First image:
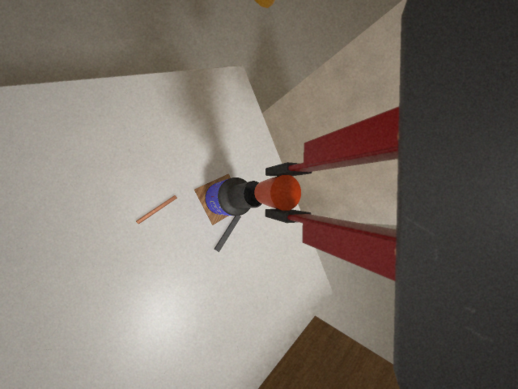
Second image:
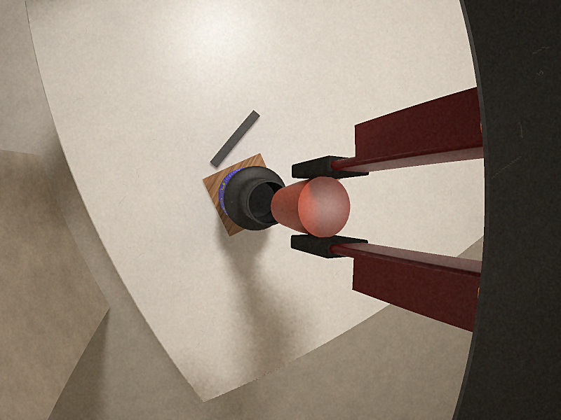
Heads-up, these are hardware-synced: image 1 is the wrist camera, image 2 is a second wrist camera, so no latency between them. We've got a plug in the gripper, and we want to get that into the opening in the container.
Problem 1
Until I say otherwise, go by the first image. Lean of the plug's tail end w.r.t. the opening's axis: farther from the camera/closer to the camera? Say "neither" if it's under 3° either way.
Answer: Closer
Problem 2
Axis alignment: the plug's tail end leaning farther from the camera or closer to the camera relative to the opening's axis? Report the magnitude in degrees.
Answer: Closer, 9°
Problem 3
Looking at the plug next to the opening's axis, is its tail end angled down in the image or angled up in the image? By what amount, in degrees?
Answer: Down, 4°
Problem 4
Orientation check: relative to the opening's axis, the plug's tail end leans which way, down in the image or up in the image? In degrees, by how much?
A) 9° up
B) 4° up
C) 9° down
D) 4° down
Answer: D
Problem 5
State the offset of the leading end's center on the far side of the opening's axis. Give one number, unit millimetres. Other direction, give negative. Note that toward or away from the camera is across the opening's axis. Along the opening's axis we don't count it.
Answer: -5.2
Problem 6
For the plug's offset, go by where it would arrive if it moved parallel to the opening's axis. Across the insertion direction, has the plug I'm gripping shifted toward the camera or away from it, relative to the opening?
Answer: It has shifted toward the camera.
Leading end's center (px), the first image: (265, 192)
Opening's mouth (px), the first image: (254, 194)
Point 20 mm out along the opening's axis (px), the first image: (263, 193)
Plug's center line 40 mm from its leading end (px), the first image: (285, 192)
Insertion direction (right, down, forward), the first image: [-0.53, 0.06, 0.84]
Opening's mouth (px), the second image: (269, 202)
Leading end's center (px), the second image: (289, 206)
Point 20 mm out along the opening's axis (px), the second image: (276, 205)
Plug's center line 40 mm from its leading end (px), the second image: (324, 206)
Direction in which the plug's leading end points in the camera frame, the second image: [-0.40, -0.02, 0.92]
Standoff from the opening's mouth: 30.3 mm
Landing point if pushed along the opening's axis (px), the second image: (276, 202)
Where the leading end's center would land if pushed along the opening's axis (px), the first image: (250, 194)
